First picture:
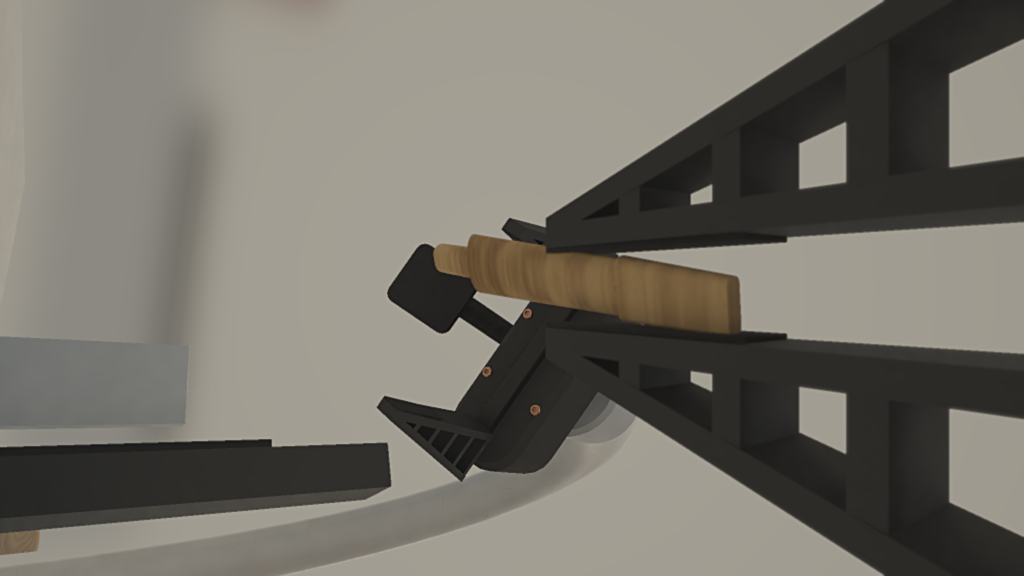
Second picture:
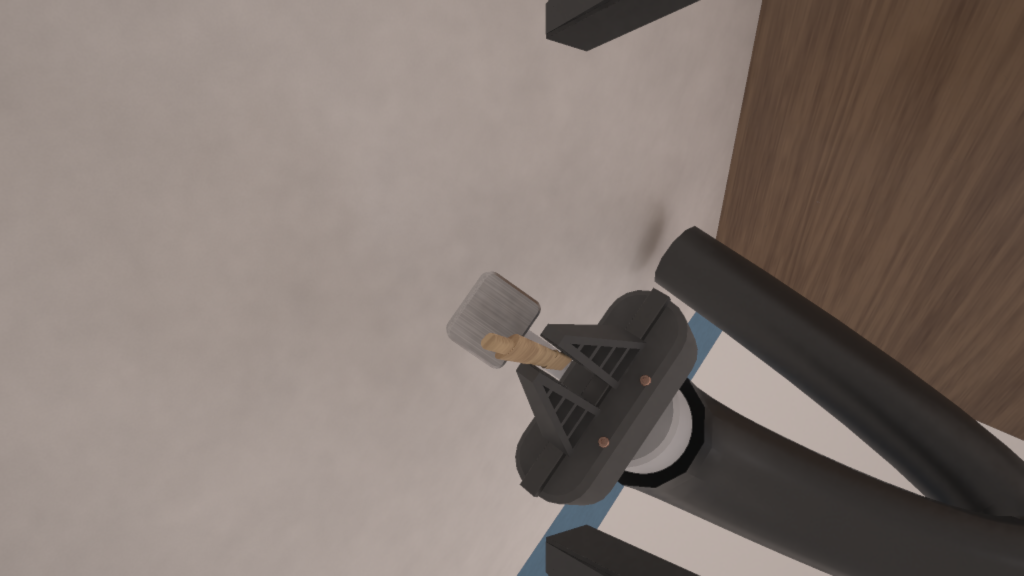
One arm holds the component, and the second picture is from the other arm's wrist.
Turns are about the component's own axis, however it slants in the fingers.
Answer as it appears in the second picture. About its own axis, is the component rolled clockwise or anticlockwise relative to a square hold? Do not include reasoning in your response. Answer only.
clockwise
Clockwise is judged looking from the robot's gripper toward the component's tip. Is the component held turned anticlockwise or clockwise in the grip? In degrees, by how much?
anticlockwise, 14 degrees
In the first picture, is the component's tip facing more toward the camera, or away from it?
away
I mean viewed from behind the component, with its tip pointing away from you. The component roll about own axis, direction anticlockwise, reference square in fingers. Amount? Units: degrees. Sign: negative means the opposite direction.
14
